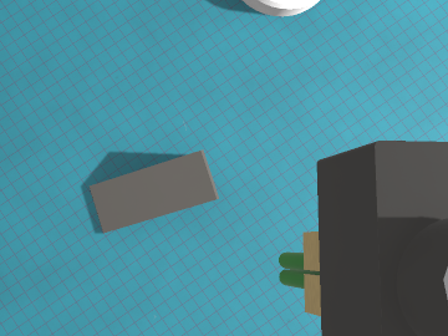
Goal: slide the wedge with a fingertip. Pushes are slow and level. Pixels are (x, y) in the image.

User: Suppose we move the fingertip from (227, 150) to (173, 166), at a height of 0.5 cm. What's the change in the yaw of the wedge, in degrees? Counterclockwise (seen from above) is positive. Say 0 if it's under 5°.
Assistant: 17
